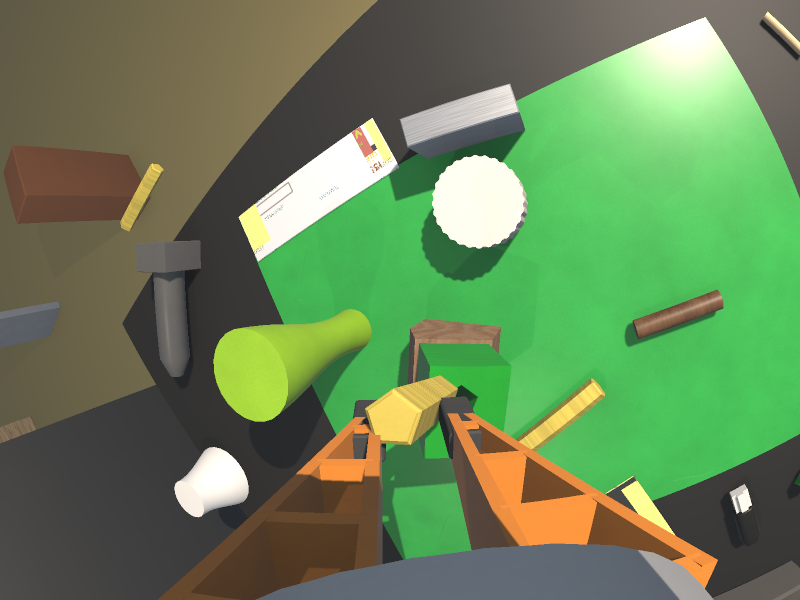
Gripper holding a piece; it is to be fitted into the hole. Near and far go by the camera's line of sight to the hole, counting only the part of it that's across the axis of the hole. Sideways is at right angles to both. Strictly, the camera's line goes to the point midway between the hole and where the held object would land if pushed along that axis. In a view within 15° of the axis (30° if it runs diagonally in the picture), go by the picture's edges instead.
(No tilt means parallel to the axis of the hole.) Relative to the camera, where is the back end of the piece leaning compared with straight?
Toward the camera
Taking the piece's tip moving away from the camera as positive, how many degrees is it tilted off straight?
23°
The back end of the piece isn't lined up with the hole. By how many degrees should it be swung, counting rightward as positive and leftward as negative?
+10°
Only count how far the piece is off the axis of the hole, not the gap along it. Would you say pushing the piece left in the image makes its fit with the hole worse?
Yes
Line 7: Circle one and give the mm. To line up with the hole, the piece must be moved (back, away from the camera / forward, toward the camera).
Back, away from the camera, 15.3 mm
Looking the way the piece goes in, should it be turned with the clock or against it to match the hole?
With it
